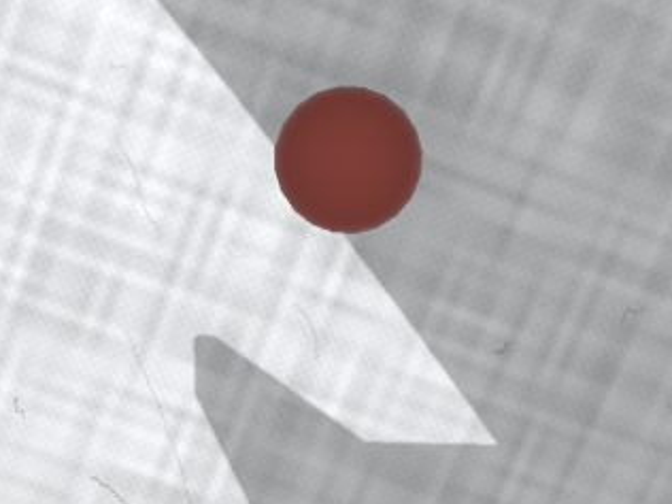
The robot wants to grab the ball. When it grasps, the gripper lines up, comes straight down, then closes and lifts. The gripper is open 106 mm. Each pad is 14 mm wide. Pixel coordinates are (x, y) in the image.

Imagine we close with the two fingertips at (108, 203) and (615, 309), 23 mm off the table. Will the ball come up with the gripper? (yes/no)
no
